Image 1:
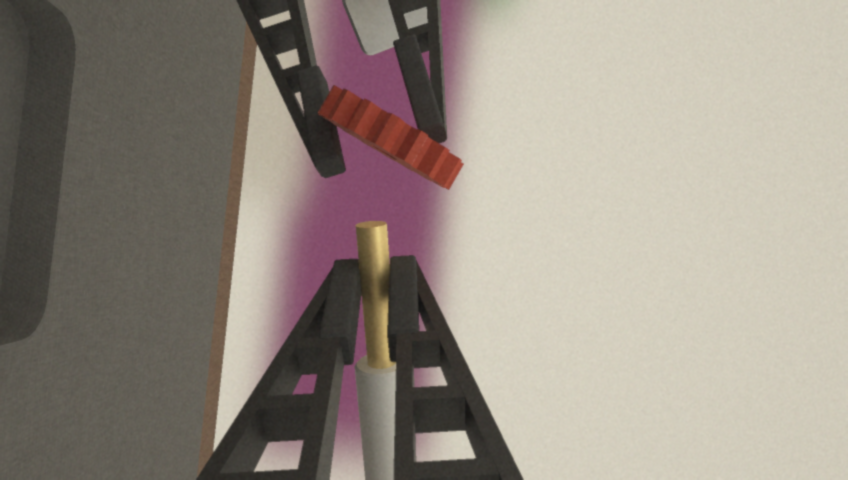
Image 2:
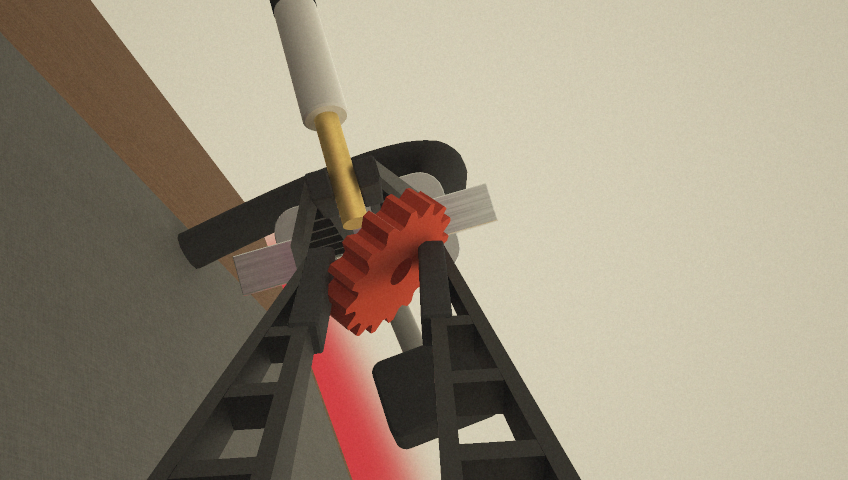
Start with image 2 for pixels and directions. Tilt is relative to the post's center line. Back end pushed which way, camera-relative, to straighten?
Away from the camera.
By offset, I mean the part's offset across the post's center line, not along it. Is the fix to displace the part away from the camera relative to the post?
Yes
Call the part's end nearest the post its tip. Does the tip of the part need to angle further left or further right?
Further right
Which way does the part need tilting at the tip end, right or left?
Right
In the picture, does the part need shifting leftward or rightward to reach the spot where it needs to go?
It needs shifting leftward.
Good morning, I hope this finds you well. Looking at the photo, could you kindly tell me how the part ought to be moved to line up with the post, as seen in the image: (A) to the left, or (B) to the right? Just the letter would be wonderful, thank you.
A
